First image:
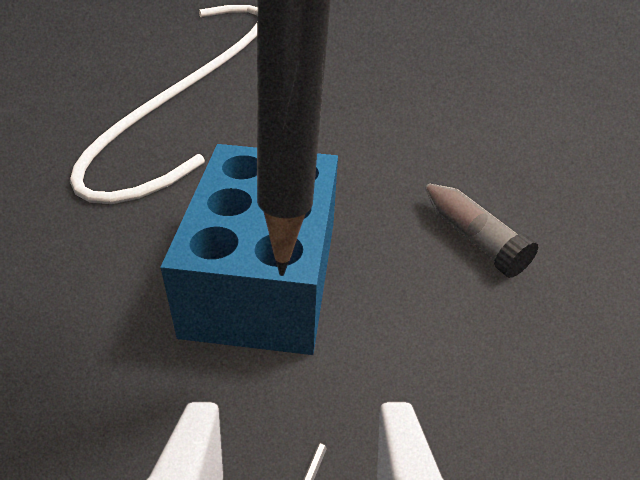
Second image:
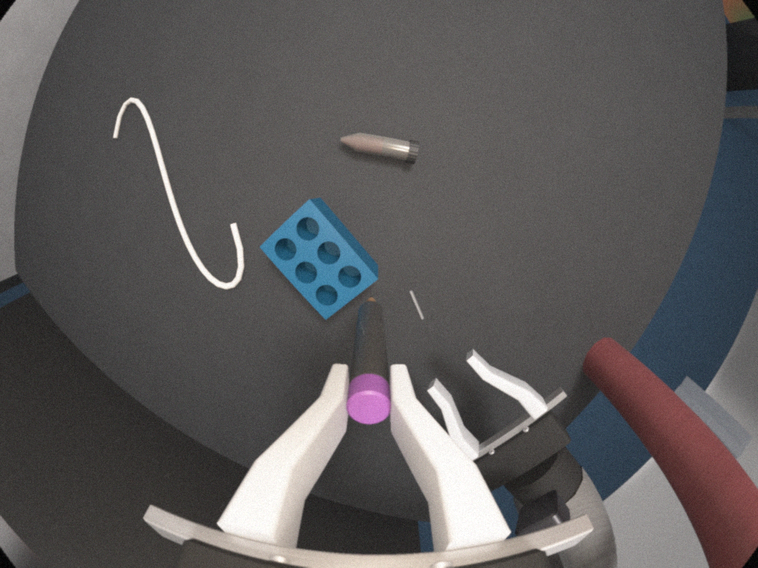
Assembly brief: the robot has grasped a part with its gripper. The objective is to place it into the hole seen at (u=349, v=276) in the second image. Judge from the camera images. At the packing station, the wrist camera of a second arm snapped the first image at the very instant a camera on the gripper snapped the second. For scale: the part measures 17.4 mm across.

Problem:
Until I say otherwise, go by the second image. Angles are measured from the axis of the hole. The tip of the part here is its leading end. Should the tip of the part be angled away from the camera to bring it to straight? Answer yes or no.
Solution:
no

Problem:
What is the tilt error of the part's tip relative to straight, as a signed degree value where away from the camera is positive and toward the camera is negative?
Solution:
+3°

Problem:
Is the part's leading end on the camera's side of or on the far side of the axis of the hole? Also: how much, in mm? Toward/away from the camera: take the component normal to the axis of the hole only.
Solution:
Far side, 10 mm

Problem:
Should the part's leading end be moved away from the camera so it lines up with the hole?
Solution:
No

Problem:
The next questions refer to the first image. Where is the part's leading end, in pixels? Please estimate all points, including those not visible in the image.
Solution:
(281, 274)

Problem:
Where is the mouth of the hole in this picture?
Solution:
(278, 249)

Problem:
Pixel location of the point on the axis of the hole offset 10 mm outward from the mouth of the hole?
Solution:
(278, 230)

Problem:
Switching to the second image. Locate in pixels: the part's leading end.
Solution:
(371, 297)

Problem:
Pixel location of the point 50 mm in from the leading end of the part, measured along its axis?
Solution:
(370, 322)

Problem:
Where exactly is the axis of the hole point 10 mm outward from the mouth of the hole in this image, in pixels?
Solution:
(348, 280)

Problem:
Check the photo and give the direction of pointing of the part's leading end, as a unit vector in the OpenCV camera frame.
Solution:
[-0.02, -0.28, 0.96]

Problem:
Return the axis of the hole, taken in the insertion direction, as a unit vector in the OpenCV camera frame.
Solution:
[0.00, -0.32, 0.95]

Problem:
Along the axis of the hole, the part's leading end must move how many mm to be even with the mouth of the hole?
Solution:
10 mm

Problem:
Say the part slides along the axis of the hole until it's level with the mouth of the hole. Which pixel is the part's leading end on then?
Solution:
(371, 292)

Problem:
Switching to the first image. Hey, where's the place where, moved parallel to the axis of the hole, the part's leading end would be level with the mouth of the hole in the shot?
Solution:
(282, 292)

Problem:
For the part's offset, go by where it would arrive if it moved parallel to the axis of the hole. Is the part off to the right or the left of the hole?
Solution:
It's off to the right.

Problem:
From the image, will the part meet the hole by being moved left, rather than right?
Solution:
Yes
